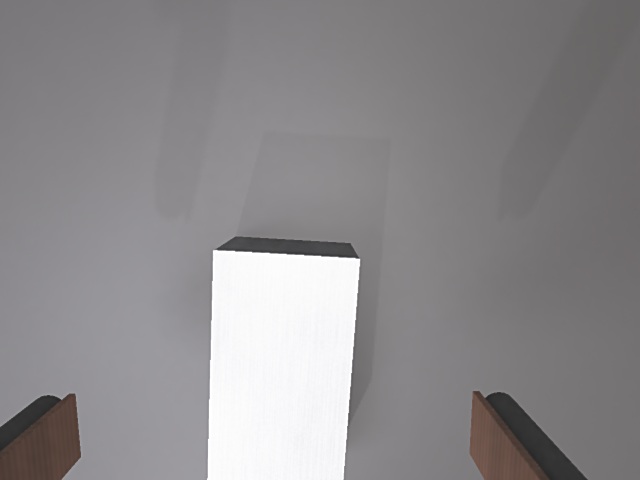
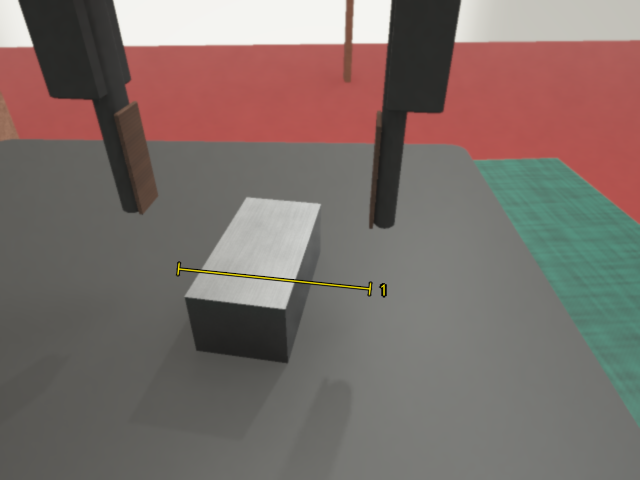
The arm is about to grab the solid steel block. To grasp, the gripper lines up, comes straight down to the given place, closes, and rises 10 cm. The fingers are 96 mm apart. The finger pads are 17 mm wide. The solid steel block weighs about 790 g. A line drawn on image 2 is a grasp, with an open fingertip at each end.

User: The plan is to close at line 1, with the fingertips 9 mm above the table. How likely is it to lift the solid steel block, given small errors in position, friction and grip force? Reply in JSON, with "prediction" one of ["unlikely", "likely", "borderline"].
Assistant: {"prediction": "likely"}
